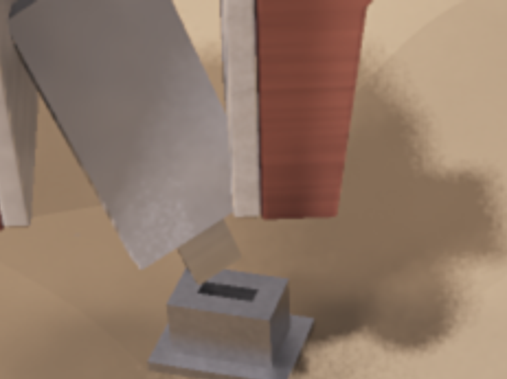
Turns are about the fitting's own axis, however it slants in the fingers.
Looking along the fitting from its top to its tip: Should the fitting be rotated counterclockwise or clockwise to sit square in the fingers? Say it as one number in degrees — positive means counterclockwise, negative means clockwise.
-17
